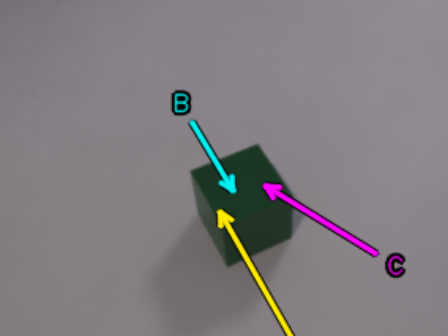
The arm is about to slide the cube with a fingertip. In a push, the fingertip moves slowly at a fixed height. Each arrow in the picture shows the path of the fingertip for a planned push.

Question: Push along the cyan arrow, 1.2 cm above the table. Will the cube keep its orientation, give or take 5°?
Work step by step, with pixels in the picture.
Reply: The push goes from (192, 122) to (233, 190).
In the picture, it goes mostly down.
The center of mass is at (242, 205).
The push's line passes through the center of mass.
Pushing down, through the center of mass, slides it with almost no turn.
Answer: Yes.
